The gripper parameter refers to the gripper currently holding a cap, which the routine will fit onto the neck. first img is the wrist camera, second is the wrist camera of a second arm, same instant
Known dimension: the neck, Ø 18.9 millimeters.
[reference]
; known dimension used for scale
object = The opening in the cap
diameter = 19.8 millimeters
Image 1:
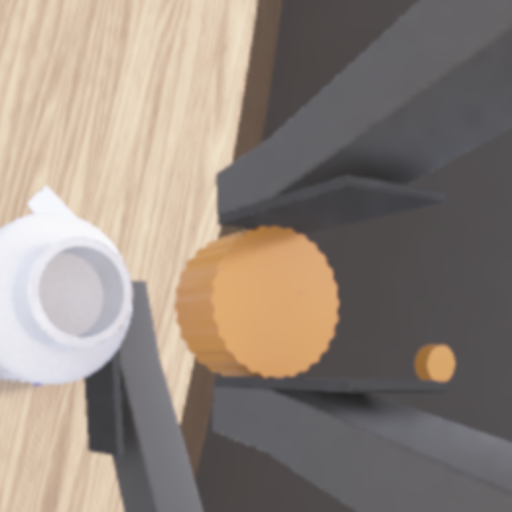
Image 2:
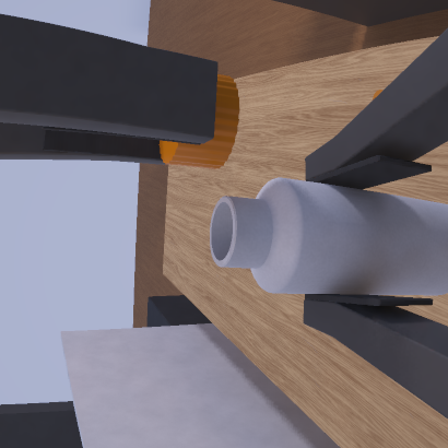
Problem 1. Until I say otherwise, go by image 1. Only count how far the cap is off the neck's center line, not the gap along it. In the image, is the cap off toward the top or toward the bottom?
Bottom
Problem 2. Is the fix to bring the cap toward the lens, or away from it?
Toward the lens, 28.0 mm.
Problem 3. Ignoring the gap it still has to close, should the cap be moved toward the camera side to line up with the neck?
Yes
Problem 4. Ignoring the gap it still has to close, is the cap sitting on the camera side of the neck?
No
